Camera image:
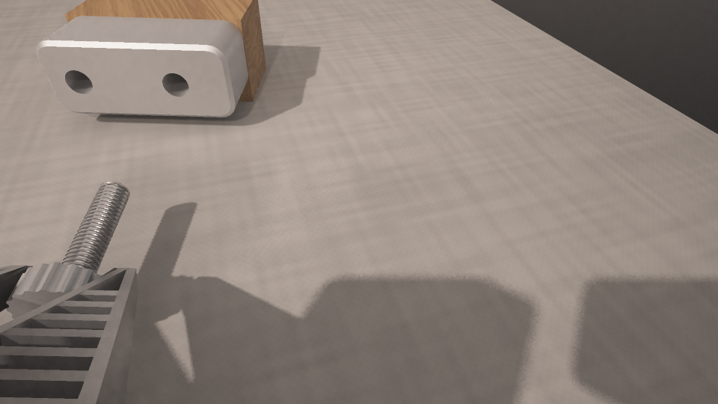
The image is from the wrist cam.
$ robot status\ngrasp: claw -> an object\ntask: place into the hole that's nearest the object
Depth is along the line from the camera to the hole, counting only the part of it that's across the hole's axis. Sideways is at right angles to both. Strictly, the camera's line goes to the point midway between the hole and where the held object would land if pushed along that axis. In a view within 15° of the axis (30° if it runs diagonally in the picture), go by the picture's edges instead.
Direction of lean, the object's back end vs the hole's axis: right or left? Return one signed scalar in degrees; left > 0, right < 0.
-6.1

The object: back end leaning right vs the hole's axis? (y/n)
yes

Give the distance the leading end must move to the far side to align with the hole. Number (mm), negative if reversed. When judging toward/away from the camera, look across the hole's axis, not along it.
-3.3
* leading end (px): [115, 190]
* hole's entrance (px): [175, 85]
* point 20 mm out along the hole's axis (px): [156, 112]
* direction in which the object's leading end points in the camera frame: [-0.08, -0.70, 0.71]
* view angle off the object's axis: 48.6°
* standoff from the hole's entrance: 55.1 mm
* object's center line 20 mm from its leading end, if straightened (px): [80, 243]
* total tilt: 6.1°
